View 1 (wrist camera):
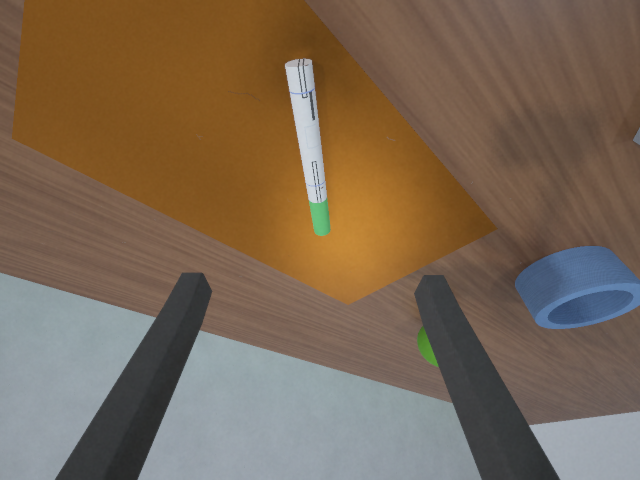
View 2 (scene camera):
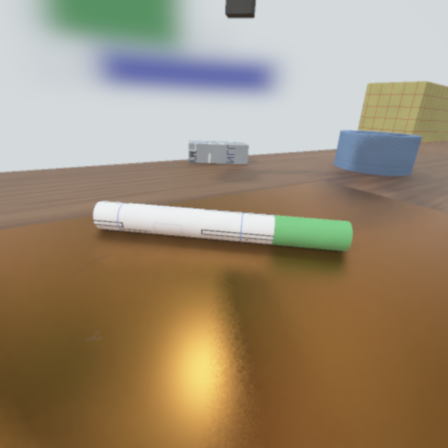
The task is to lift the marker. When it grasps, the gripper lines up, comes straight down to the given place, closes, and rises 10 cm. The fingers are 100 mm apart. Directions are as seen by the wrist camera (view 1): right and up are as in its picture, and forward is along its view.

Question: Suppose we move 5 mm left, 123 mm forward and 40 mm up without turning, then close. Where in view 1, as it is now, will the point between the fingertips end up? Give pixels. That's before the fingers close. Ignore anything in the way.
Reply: (311, 219)

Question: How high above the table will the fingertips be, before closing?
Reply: 8 mm

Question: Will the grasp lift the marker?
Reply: Yes.
